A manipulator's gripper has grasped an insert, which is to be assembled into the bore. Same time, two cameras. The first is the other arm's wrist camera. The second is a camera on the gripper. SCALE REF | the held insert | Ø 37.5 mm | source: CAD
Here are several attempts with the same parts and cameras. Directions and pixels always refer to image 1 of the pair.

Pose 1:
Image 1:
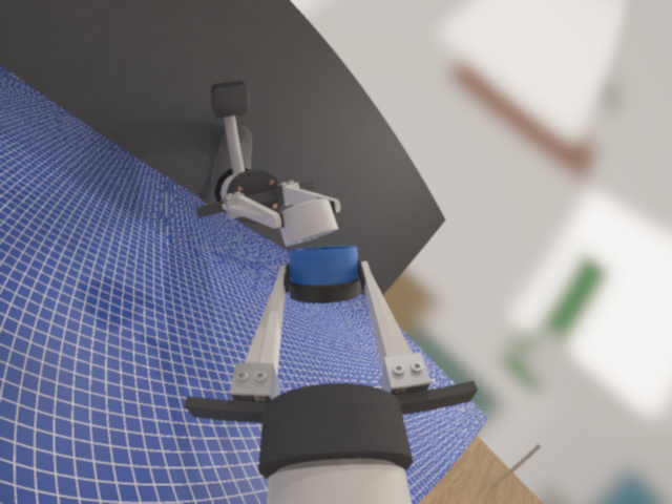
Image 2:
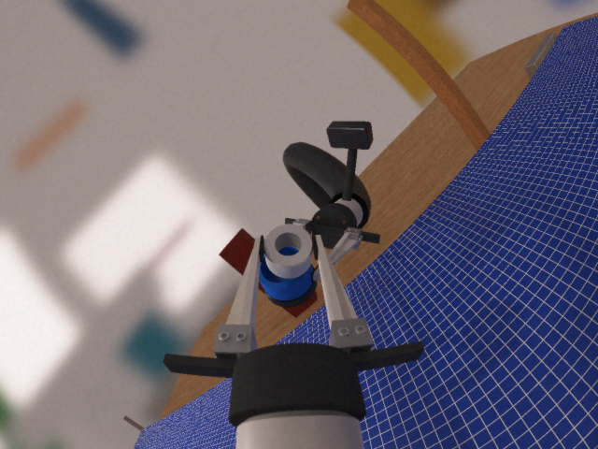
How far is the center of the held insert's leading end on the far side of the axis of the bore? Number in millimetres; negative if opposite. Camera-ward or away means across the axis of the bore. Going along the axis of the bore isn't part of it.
-3.0

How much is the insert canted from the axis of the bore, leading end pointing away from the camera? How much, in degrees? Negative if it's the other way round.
-5
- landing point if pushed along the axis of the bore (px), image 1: (312,249)
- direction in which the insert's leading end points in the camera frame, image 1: [0.31, 0.95, 0.01]

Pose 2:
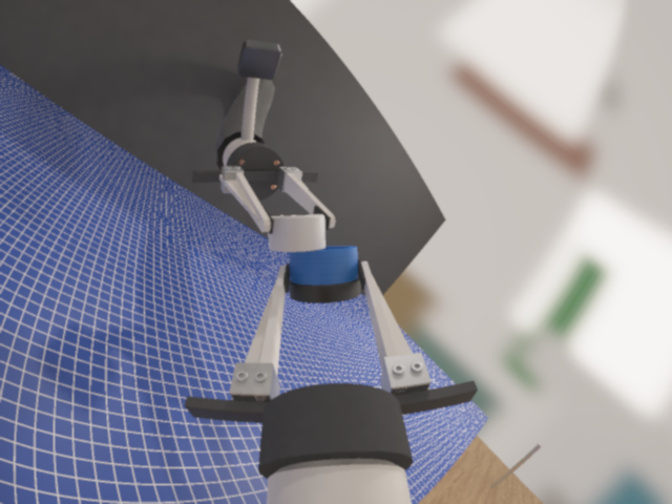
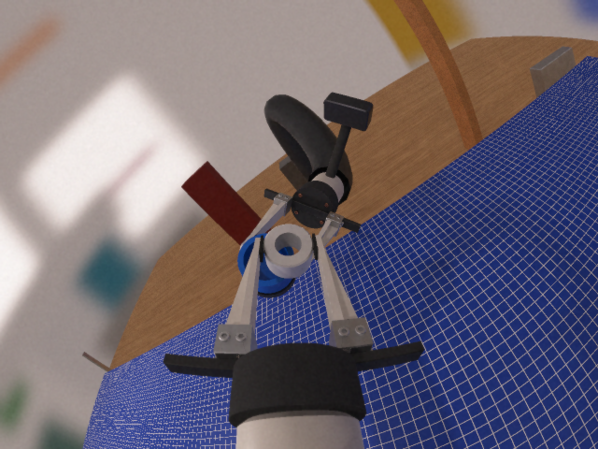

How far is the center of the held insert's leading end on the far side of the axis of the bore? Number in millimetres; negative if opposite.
-7.9

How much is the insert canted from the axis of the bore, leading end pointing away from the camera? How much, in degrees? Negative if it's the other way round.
+4
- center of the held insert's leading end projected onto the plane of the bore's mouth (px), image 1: (297,250)
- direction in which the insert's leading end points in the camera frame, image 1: [0.02, 0.99, 0.14]

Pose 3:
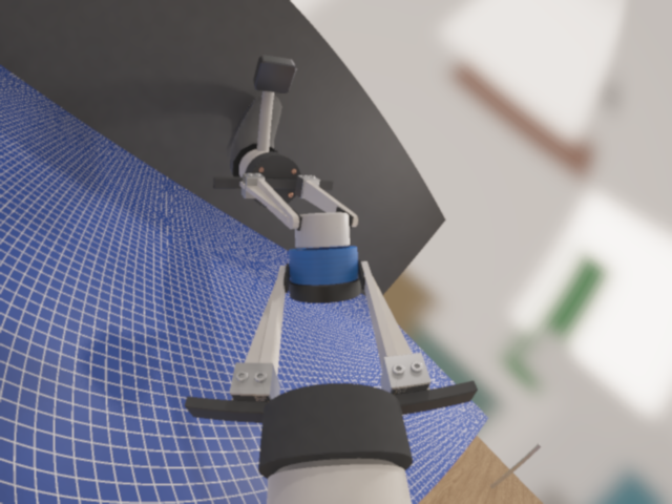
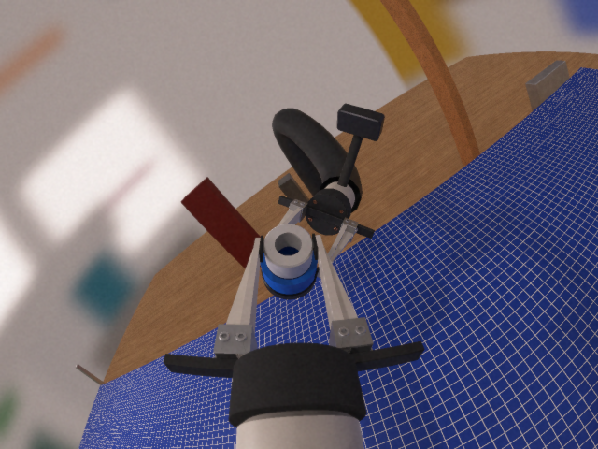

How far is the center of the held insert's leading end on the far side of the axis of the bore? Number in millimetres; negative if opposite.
0.0

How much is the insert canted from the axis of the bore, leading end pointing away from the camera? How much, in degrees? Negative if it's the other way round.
0
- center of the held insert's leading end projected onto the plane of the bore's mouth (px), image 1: (322,248)
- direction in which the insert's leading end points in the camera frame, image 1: [0.04, 1.00, 0.07]

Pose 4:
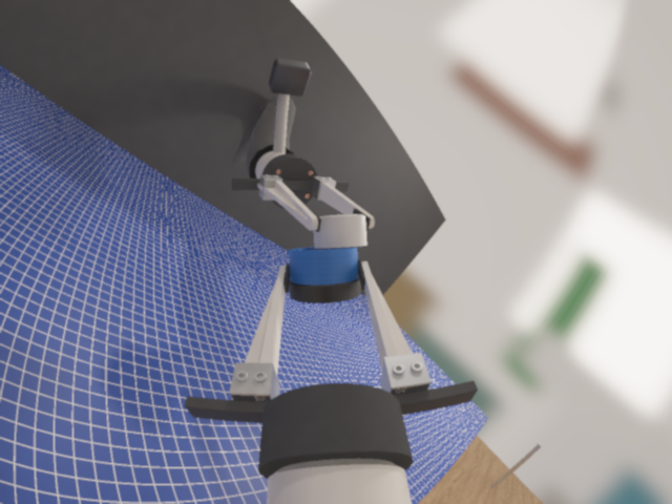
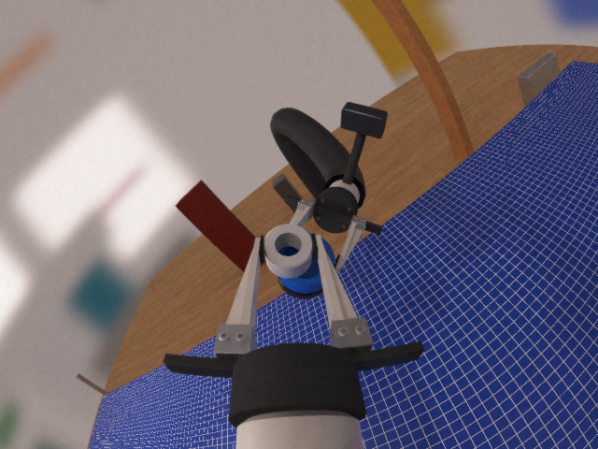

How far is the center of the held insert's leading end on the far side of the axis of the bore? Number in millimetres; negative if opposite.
+5.7

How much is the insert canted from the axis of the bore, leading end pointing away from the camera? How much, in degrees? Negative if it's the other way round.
-1
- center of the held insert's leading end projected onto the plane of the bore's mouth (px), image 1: (340,247)
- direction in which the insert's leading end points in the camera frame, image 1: [0.06, 1.00, 0.06]

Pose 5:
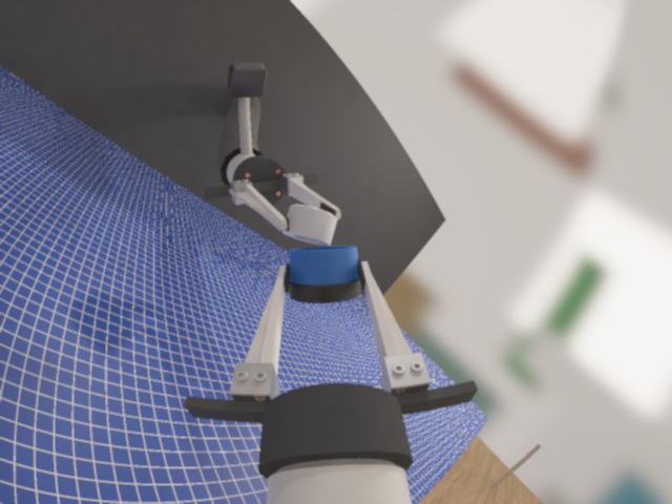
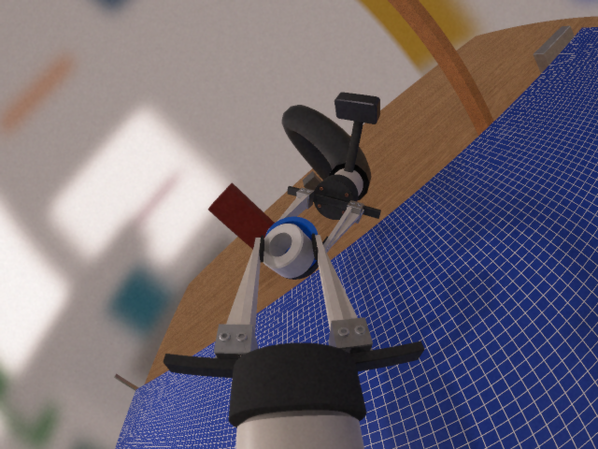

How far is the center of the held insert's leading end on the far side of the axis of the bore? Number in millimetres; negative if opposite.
+17.8

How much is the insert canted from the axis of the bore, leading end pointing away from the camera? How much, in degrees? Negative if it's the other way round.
-8
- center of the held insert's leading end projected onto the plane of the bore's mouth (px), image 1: (306,247)
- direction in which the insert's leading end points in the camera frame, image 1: [-0.26, 0.96, -0.10]
